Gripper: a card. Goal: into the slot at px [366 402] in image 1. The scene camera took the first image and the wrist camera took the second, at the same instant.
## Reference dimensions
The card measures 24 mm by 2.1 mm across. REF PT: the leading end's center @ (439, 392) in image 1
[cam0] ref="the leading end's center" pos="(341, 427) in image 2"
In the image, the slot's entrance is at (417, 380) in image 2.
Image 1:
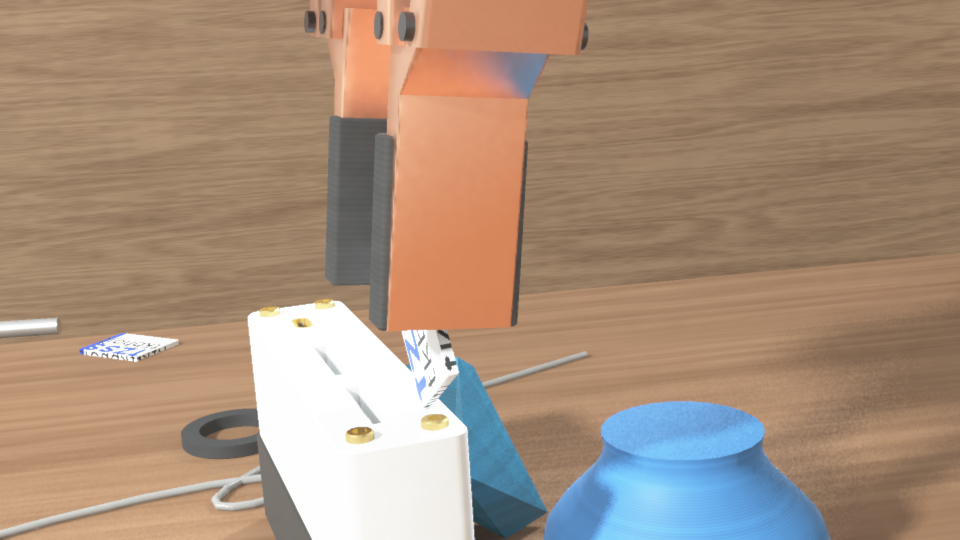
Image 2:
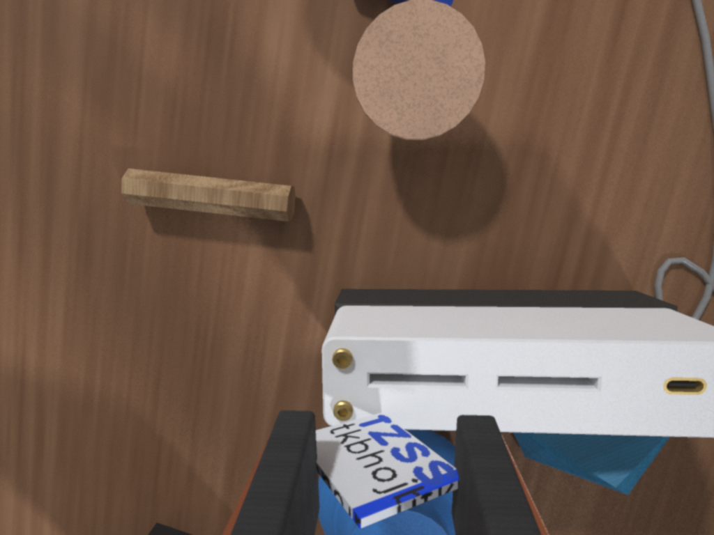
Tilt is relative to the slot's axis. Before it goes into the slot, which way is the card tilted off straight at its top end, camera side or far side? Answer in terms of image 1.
Far side
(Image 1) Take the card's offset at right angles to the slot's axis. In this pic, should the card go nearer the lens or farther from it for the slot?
Farther
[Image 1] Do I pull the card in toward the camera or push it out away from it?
Push it out away from the camera, 16.3 mm.
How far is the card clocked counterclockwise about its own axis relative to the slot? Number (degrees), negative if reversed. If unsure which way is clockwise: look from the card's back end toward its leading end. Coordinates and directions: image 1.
0
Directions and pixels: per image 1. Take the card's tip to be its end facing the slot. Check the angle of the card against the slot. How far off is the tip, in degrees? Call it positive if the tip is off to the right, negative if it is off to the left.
+10°
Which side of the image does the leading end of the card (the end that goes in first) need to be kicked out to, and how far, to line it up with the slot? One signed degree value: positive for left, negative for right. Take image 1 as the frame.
10°
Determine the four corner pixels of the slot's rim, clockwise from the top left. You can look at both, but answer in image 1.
(344, 385), (358, 383), (389, 420), (374, 423)
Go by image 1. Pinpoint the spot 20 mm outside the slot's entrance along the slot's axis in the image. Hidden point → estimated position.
(357, 305)
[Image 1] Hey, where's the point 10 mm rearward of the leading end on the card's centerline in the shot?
(426, 341)
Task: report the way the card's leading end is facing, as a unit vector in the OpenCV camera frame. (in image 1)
[0.26, 0.92, -0.28]
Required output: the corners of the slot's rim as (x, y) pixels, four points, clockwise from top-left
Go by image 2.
(369, 374), (466, 376), (465, 387), (369, 385)
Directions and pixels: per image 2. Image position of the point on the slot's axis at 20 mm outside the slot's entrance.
(424, 420)
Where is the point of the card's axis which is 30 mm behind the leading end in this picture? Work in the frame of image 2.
(410, 495)
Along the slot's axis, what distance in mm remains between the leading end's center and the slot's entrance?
6.4 mm
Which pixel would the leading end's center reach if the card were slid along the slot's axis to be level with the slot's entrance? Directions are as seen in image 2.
(343, 414)
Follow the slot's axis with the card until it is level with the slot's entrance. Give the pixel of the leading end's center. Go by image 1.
(441, 424)
